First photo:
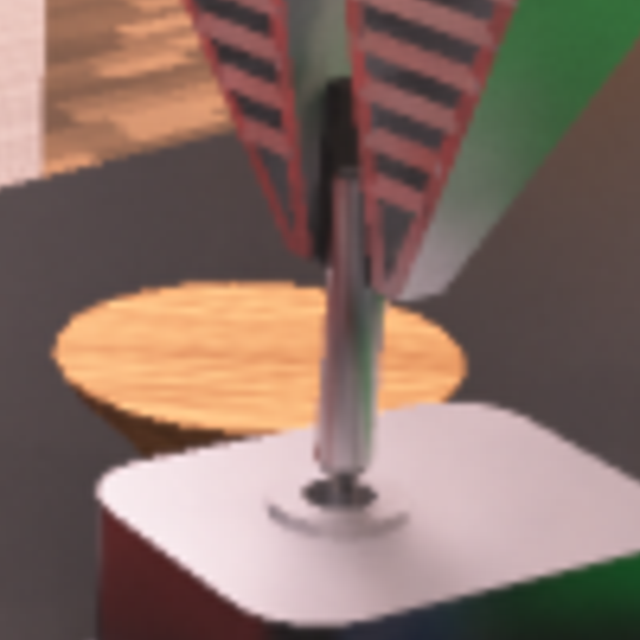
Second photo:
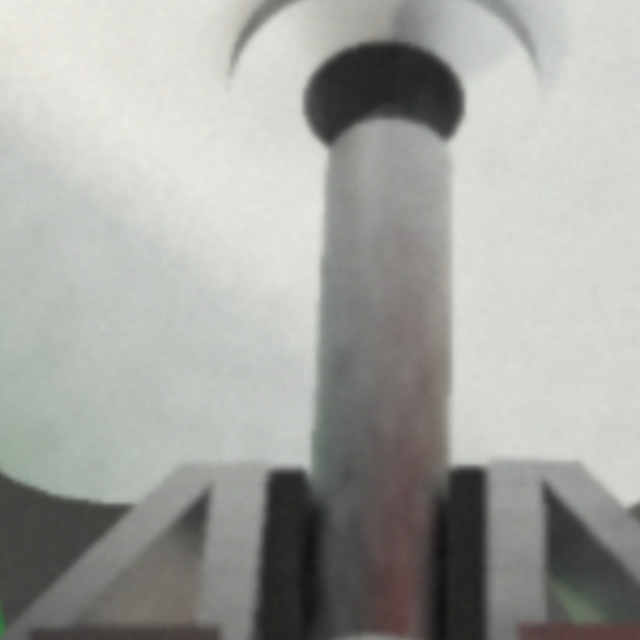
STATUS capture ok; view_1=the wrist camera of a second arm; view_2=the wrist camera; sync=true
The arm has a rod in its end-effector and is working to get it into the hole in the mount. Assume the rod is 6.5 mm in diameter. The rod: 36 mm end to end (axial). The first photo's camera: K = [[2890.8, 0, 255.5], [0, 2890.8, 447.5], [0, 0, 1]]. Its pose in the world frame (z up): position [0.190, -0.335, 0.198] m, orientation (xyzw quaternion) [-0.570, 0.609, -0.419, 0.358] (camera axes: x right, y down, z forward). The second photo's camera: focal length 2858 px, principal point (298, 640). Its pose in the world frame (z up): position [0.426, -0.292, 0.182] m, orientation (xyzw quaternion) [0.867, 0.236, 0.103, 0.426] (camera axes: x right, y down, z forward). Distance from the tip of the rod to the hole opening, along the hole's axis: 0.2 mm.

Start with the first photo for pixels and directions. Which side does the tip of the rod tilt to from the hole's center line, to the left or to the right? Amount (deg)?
left, 1°

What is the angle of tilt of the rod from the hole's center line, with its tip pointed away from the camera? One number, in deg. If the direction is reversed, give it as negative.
0

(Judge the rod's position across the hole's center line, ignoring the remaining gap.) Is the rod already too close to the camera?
No
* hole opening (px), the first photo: (339, 494)
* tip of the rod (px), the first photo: (341, 490)
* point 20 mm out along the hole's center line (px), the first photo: (348, 323)
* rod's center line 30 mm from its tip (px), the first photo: (361, 232)
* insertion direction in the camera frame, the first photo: [-0.04, 0.92, 0.39]
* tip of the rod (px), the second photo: (390, 115)
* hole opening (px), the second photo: (384, 104)
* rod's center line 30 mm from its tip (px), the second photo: (377, 568)
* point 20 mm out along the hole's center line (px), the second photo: (382, 390)
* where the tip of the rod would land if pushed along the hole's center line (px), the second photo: (390, 113)
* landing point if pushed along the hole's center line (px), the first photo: (341, 492)
